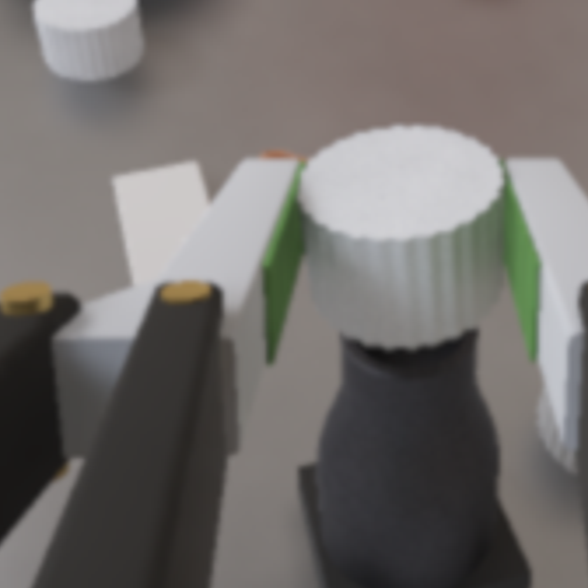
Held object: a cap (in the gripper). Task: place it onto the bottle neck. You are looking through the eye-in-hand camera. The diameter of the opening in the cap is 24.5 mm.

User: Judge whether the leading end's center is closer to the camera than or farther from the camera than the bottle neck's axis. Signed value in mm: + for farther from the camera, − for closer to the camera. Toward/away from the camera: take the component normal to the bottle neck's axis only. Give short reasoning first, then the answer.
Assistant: Leading end at [408, 280], bottle neck at [409, 327]
Gap along the axis ≈ 14.4 mm
Pushed straight on, it lands at [408, 349]
Its miss has a component of 21.8 px closer to the camera
Scale that way ≈ 4.16 px/mm
Offset = 21.8 / 4.16 = 5.2 mm
Answer: -5.2
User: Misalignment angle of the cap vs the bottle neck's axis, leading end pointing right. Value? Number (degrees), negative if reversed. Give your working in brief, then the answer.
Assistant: Leading end at [408, 280]
10 mm back along its center line: [404, 228]
If it were straight, that would be at [408, 228]
The difference has a component of 4.4 px left
At about 6.65 px/mm, that's 4.4 / 6.65 = 0.7 mm
Its back end leans asin(0.7 / 10) = 4° that way, so its leading end points right
Answer: 4
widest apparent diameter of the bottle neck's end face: 133 px
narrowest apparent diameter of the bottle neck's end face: 90 px
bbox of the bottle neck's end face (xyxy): [343, 285, 476, 375]
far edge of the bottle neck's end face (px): [409, 284]
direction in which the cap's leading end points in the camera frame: [0.04, 0.86, 0.51]
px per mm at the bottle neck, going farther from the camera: 4.0
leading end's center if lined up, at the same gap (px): [409, 259]
